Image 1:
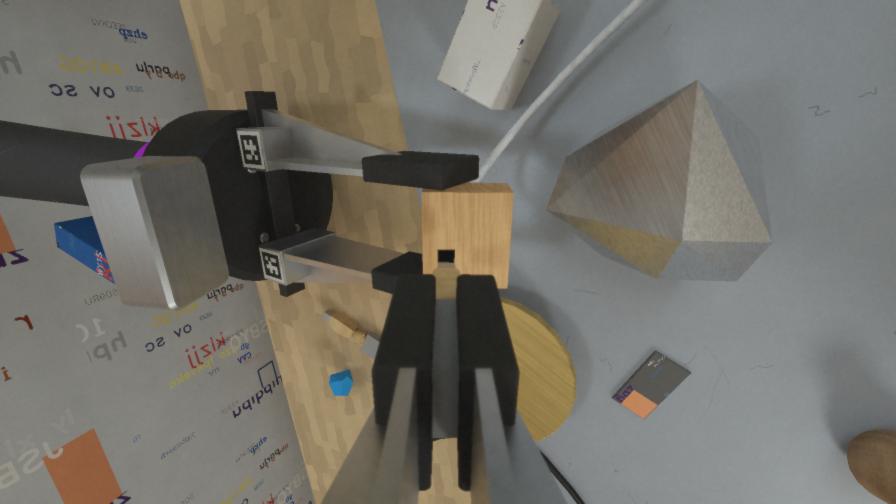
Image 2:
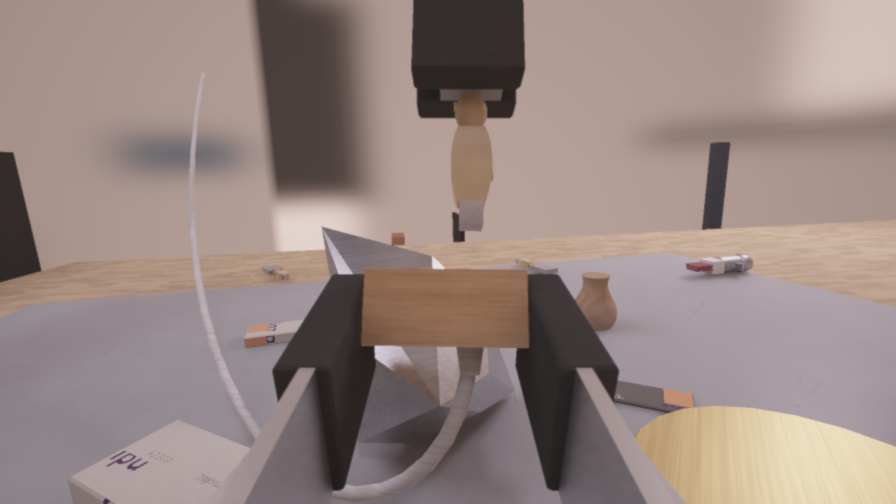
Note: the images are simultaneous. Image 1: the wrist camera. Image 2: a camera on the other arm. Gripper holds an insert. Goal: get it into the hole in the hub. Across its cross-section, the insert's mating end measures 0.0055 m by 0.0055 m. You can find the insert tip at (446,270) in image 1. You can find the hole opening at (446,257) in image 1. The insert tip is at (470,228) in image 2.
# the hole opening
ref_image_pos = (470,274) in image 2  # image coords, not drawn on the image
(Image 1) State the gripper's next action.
It's lined up and straight, so slide it straight in.
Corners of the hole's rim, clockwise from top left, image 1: (437,249), (454,249), (454,265), (437,265)
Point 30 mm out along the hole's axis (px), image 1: (445,298)
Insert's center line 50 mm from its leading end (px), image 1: (445,369)
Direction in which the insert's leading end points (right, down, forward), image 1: [0.00, -0.37, 0.93]
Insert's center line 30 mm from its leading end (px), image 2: (471,110)
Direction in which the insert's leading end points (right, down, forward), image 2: [-0.01, 0.98, -0.19]
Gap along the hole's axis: 10.8 mm
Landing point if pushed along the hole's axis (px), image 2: (470,274)
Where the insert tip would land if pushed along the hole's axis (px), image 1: (446,257)
